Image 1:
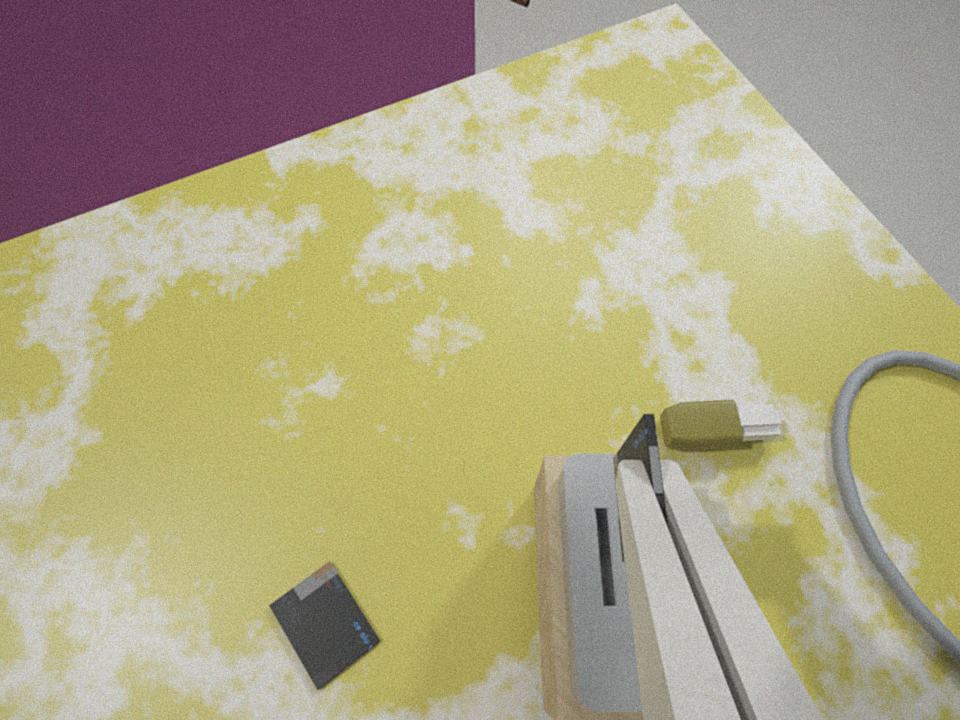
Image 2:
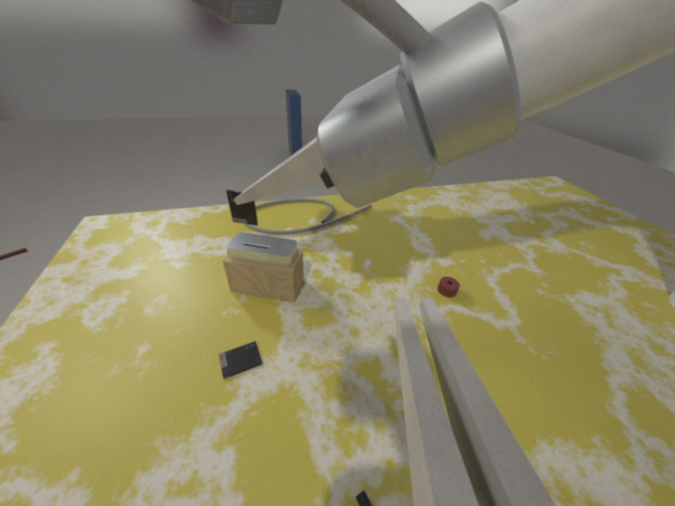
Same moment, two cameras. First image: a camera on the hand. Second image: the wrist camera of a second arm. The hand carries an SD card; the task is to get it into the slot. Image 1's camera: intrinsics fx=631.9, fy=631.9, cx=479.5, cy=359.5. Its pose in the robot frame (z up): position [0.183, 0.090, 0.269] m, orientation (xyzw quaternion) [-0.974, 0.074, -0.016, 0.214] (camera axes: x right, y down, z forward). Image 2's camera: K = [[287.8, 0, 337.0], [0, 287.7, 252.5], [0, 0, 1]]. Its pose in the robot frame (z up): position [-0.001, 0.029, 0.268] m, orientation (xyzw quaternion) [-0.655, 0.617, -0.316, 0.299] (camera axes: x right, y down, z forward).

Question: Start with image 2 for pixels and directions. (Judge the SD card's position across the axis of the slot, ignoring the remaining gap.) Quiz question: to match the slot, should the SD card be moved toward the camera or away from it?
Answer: Toward it
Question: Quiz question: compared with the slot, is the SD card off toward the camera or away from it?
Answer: Away from it
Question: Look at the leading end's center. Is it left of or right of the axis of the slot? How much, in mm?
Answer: left, 6.4 mm
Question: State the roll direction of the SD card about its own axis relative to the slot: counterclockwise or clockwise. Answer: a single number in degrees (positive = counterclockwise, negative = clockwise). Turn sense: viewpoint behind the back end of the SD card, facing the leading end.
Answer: 0
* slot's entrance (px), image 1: (605, 555)
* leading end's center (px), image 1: (621, 508)
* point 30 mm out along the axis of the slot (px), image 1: (629, 536)
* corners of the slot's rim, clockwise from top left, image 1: (595, 507), (606, 507), (616, 606), (603, 606)
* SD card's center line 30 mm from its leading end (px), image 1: (653, 476)
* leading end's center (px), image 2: (245, 223)
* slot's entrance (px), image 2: (256, 245)
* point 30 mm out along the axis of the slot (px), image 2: (252, 219)
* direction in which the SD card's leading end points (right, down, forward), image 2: [-0.05, 0.78, 0.62]
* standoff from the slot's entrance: 24.4 mm
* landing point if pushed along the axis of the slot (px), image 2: (249, 244)
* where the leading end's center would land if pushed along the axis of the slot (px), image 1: (603, 527)
